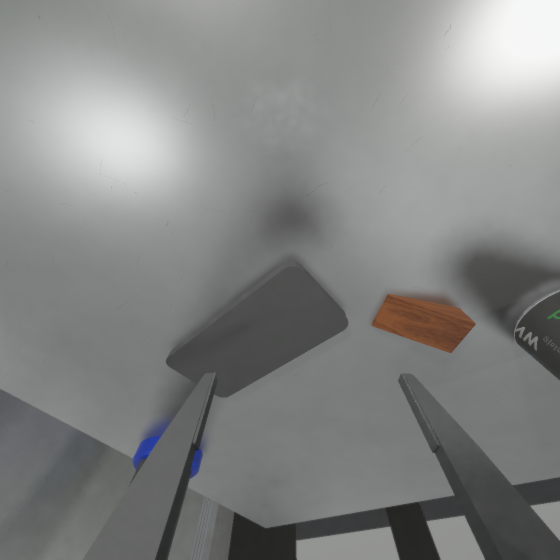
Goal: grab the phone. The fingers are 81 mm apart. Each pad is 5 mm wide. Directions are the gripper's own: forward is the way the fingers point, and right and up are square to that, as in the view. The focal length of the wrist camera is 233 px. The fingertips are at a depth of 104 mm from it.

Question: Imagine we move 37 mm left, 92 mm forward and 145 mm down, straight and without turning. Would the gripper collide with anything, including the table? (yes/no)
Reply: yes

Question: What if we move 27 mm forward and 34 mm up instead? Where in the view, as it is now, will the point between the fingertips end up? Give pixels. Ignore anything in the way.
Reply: (305, 279)

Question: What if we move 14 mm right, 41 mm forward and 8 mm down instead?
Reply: (323, 328)
